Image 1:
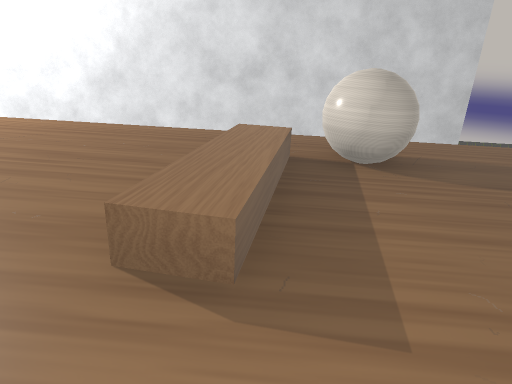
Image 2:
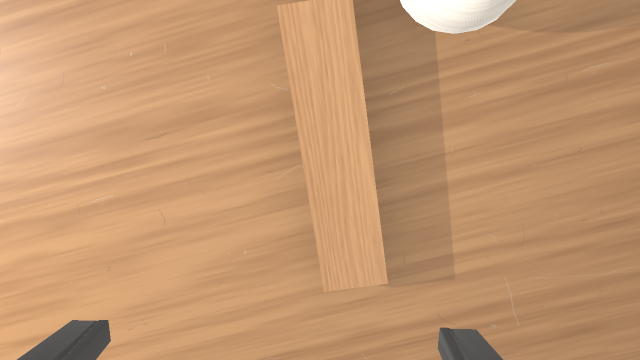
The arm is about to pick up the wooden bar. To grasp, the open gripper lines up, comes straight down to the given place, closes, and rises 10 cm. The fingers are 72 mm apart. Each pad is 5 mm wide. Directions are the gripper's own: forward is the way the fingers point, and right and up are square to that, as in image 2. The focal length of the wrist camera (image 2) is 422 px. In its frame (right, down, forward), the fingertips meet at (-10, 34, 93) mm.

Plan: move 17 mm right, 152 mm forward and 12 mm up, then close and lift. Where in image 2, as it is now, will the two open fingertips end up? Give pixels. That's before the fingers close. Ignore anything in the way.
(271, 151) and (399, 154)

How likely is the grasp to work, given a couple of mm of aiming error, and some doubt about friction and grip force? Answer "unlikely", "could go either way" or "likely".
likely
